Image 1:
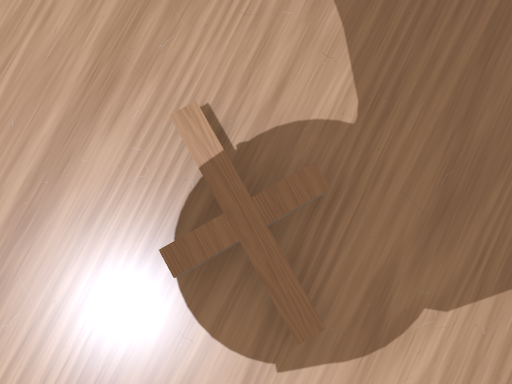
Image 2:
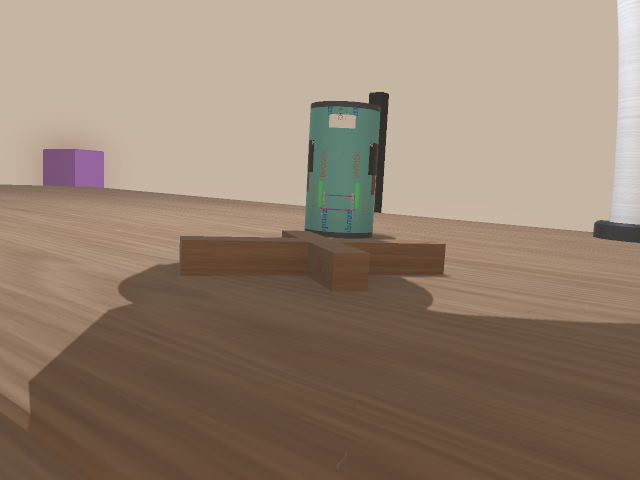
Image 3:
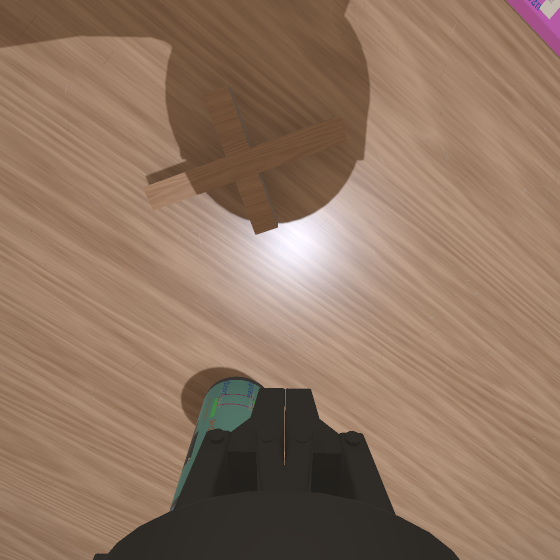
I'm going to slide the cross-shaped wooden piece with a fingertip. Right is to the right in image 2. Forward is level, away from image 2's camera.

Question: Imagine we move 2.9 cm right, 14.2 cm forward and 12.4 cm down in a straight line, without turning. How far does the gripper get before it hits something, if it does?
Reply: About 13.8 cm
